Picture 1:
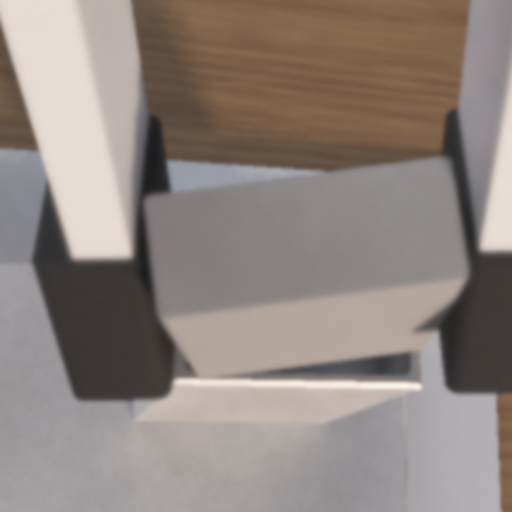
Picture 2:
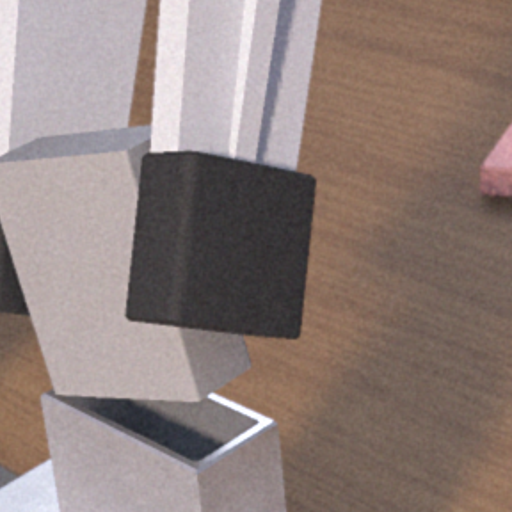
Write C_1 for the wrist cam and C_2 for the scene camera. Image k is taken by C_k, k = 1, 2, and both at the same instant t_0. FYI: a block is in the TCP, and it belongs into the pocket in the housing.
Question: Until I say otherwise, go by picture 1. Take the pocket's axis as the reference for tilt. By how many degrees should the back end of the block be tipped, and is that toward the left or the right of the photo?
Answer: 15.4°, toward the right.

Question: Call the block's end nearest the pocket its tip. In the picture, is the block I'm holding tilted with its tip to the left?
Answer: No

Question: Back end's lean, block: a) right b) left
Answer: b

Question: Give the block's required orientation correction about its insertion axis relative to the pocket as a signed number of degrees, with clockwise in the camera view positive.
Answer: 6.5°

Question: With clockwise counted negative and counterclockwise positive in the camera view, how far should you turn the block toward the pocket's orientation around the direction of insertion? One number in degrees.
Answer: -6.5°

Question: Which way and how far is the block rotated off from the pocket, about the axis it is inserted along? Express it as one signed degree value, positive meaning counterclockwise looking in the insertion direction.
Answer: +6.5°

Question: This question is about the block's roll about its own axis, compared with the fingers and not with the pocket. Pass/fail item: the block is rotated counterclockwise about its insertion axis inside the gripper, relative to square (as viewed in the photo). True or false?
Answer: True

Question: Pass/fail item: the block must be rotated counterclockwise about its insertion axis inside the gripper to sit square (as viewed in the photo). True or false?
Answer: False
